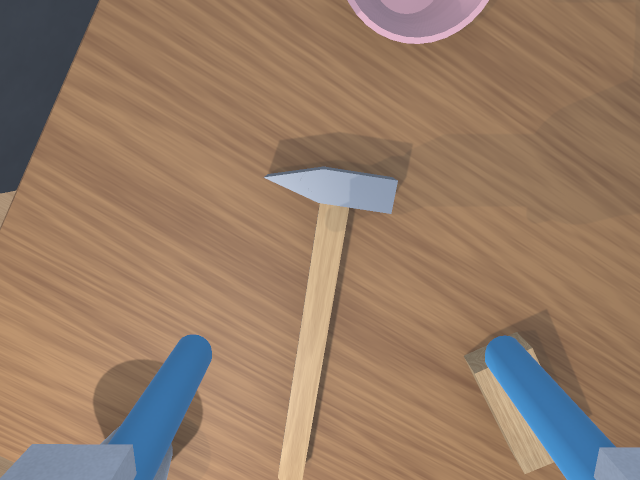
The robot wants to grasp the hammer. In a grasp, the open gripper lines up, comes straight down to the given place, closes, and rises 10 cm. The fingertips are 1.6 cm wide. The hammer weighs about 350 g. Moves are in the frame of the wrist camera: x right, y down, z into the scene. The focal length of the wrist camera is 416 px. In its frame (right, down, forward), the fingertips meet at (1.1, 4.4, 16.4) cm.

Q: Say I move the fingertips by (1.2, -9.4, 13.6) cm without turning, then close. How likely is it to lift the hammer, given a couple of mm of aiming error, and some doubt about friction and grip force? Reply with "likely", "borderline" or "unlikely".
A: unlikely

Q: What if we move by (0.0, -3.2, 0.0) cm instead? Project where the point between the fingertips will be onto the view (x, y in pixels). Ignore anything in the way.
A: (348, 272)

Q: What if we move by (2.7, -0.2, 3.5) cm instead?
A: (400, 327)
